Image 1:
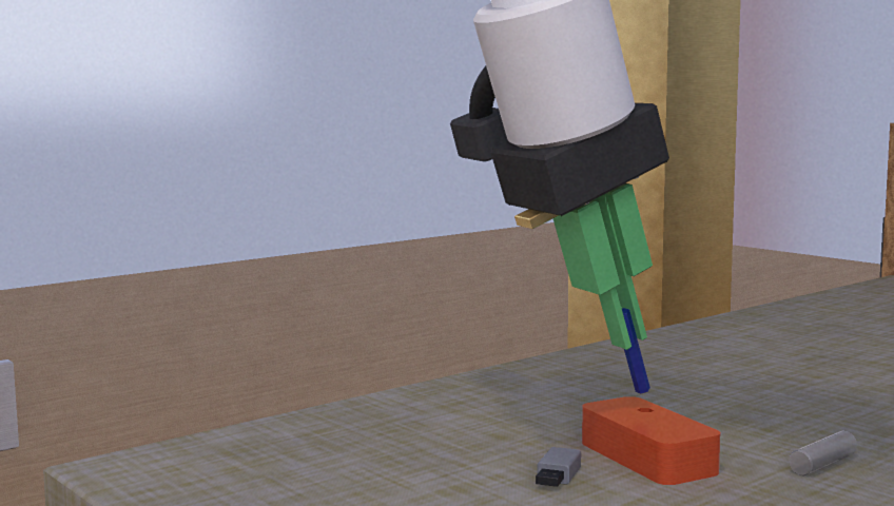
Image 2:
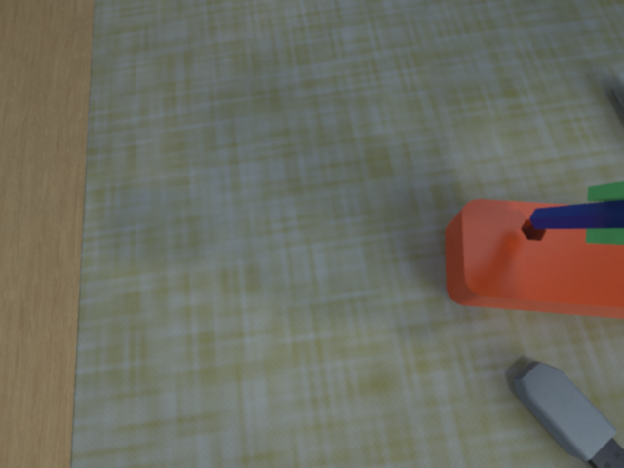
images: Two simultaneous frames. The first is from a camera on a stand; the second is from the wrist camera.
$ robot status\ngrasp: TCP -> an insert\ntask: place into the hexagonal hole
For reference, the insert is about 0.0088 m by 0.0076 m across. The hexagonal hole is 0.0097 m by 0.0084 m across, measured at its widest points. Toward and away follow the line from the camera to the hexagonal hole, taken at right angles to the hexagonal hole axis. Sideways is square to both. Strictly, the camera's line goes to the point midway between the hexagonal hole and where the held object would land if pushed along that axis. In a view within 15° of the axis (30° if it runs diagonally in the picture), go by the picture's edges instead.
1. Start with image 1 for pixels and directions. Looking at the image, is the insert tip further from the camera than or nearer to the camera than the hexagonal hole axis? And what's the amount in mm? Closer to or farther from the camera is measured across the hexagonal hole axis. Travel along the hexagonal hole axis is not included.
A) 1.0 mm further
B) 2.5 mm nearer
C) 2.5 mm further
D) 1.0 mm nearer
C
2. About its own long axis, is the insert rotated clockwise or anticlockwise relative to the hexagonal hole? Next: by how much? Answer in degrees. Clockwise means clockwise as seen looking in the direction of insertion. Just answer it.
3.3° anticlockwise
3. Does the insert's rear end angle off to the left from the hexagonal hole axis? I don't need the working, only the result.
Yes
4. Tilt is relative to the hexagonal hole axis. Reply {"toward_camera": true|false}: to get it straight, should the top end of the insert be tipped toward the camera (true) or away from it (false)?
{"toward_camera": false}
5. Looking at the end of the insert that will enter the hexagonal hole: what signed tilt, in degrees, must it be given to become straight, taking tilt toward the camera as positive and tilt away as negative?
14.1°
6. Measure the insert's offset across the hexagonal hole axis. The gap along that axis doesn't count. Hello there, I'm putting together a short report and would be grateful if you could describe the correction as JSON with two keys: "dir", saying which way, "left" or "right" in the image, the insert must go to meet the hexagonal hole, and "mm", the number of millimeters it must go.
{"dir": "right", "mm": 1.6}
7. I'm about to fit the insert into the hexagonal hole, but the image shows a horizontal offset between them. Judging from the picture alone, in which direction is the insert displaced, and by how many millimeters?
Left, 1.6 mm.
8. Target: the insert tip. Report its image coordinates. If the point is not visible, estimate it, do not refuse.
(642, 390)
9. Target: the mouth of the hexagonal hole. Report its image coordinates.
(645, 410)
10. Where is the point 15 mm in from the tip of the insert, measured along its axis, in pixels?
(636, 367)
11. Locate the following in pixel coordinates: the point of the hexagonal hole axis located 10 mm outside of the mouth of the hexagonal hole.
(645, 392)
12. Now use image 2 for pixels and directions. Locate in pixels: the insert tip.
(541, 218)
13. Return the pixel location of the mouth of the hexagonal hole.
(533, 229)
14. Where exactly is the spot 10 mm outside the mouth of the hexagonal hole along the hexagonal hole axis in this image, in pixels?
(548, 220)
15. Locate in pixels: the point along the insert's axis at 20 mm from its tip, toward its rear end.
(579, 216)
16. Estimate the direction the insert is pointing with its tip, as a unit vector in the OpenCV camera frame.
[0.03, -0.03, 1.00]
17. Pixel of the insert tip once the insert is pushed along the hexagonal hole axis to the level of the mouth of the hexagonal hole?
(525, 228)
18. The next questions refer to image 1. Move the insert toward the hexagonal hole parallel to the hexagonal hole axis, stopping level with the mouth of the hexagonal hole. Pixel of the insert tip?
(642, 408)
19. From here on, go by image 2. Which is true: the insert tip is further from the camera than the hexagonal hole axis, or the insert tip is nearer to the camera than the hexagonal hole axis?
Nearer
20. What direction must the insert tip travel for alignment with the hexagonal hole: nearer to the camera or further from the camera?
Further
